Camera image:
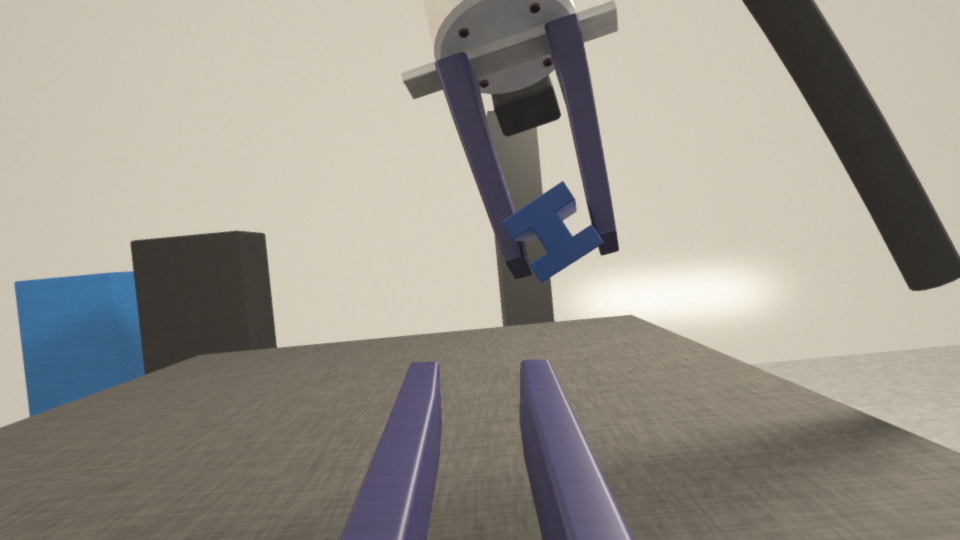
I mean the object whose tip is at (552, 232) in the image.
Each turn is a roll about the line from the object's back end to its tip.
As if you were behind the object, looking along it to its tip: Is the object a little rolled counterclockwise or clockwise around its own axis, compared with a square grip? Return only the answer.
clockwise
